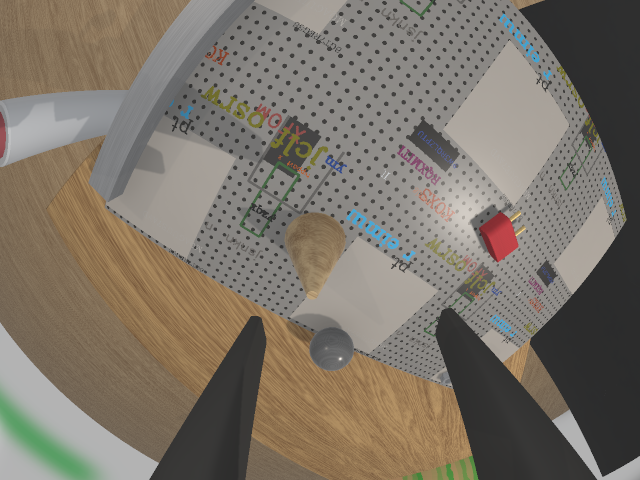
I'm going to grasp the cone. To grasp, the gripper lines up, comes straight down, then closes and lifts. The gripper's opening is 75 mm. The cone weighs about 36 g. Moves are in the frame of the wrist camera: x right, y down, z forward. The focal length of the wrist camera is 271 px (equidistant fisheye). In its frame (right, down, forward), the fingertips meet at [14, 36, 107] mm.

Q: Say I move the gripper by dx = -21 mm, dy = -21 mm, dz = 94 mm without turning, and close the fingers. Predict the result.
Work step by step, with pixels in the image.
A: Open fingertips: [261, 261] and [360, 258]
Their height above the table: 32 mm
Way in: clear.
The fingers overlap it by 42 mm from their tips.
Width at the pads: 32 mm
Once gripped, the pads press on it about 15° from head-on.
Weight: about 36 g
Center of mass: [314, 253], 0 mm horizontally from the middle of where it's gripped
The pads can hold that.
Answer: It's held firmly, and lifts cleanly.

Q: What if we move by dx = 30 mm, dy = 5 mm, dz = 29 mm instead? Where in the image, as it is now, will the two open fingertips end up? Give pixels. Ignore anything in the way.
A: [332, 321] and [463, 311]

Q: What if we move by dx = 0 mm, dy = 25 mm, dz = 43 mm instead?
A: [281, 345] and [406, 340]

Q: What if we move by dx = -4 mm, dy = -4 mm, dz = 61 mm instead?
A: [277, 292] and [394, 288]

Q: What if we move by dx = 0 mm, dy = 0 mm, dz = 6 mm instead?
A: [266, 325] and [433, 318]
